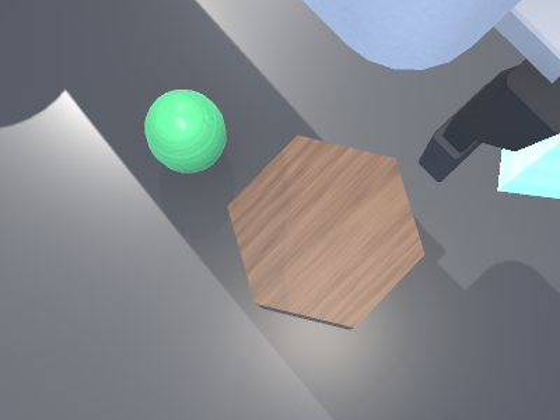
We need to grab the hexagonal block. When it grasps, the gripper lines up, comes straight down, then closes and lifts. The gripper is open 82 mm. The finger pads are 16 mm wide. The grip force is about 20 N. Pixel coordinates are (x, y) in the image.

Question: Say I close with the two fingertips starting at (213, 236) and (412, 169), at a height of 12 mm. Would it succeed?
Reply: Yes.
